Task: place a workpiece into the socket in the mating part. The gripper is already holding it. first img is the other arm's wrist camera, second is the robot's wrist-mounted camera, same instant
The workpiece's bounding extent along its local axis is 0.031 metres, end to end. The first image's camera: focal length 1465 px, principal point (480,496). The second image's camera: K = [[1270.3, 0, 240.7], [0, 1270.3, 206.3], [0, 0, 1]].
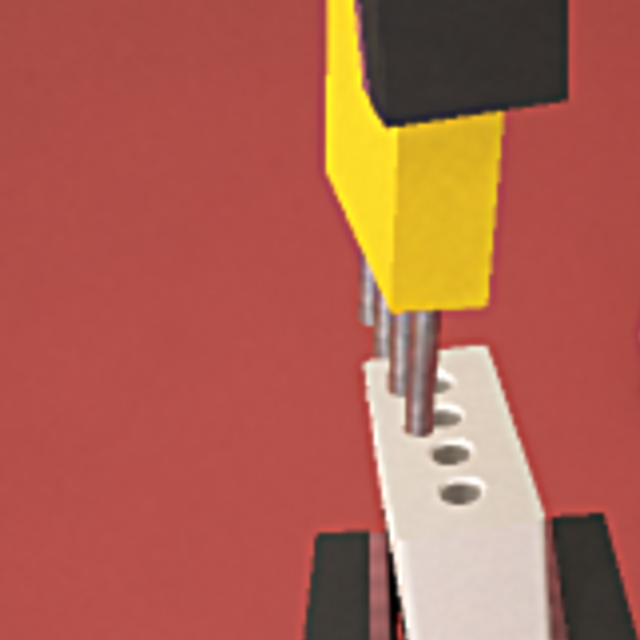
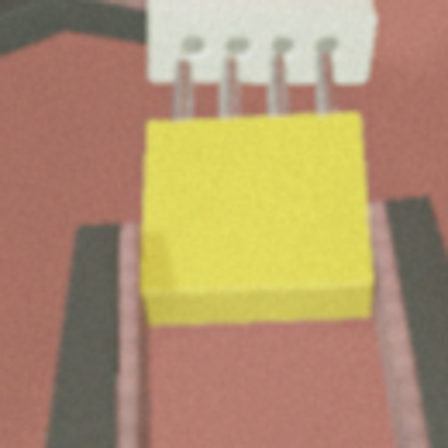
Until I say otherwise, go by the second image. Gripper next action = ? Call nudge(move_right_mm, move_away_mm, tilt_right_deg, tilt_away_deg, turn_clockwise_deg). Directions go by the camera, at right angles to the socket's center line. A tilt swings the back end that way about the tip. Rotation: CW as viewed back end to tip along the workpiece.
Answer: nudge(0.9, 3.5, 3, -8, 6)

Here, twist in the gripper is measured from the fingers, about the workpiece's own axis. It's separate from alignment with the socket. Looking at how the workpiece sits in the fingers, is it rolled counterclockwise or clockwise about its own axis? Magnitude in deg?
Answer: 0°
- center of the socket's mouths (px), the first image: (446,433)
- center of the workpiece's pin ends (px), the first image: (394,370)
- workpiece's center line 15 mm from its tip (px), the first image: (403,170)
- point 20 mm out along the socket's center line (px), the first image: (420,179)
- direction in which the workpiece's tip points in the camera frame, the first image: [-0.07, 0.81, 0.58]
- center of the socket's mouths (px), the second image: (260,47)
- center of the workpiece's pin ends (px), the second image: (253,61)
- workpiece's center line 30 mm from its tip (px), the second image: (257,295)
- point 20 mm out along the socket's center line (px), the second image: (272,169)
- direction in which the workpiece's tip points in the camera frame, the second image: [-0.01, -0.80, 0.59]
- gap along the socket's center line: 7 mm
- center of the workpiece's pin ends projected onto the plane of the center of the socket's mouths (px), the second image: (250,23)
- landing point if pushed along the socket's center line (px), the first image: (403,449)
